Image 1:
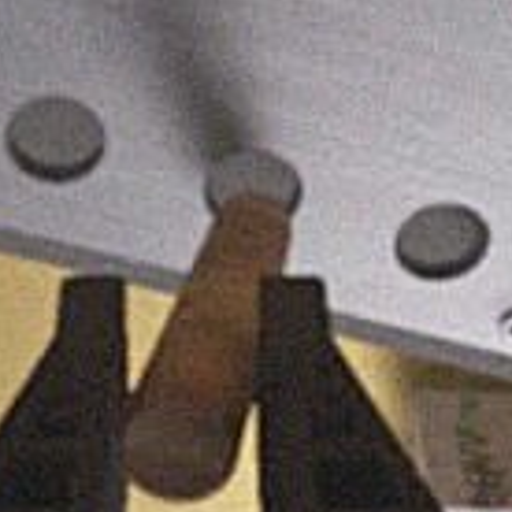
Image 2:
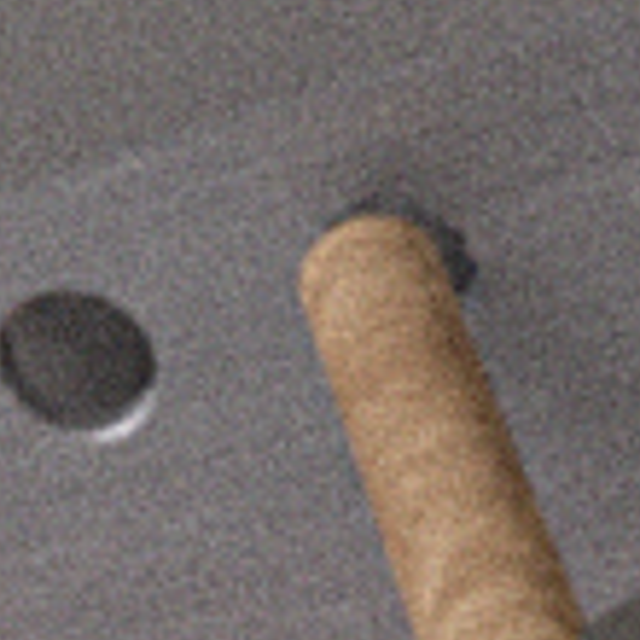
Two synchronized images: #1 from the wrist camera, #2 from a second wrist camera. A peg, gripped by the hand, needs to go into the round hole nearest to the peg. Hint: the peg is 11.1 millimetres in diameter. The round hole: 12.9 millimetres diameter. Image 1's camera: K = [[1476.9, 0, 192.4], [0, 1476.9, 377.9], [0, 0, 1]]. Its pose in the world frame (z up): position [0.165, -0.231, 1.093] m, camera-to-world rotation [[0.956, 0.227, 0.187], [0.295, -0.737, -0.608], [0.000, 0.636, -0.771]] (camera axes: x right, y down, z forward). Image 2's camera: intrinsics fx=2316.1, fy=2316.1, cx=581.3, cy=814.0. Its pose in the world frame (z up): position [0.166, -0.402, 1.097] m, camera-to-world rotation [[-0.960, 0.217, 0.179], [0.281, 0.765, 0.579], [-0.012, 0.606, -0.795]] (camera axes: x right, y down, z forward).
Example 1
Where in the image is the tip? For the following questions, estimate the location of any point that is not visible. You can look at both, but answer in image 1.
(252,230)

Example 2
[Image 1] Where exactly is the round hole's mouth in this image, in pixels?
(253,193)

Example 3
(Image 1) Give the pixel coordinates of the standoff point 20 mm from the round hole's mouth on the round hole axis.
(258,279)

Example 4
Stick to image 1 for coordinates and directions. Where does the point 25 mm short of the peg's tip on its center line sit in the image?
(234,281)

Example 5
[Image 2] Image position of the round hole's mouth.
(394,278)

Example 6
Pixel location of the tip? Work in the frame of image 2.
(368,270)

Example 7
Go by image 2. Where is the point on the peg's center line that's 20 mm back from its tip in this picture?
(428,433)

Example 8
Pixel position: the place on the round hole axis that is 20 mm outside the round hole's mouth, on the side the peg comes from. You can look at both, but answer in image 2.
(373,394)

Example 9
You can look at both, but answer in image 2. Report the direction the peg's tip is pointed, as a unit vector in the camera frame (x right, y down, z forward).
[-0.28, -0.74, 0.62]

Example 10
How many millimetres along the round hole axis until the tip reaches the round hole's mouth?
4.4 mm

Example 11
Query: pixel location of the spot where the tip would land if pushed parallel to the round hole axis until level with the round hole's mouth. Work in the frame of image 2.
(372,247)

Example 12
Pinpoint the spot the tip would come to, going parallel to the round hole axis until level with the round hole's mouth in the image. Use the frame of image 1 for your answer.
(251,212)

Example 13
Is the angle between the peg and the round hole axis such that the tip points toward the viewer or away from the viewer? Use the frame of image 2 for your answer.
Toward

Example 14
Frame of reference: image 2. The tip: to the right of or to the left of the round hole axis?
Left

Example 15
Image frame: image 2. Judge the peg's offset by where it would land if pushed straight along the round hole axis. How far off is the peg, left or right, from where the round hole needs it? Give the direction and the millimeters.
2.1 mm left

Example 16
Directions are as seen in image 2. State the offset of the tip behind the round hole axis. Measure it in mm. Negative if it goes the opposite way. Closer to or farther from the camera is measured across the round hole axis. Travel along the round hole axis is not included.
-2.2

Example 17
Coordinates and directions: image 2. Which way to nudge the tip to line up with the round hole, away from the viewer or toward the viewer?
Away

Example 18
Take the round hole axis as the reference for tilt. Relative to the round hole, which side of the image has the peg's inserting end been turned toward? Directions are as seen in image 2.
Left

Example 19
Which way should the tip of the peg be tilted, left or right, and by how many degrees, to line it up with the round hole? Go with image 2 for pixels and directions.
Right, 19 degrees

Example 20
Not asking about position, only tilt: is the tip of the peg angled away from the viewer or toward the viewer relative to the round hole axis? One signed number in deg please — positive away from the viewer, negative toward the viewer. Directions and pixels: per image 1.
20

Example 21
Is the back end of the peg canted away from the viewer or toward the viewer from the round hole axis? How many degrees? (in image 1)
20 deg toward
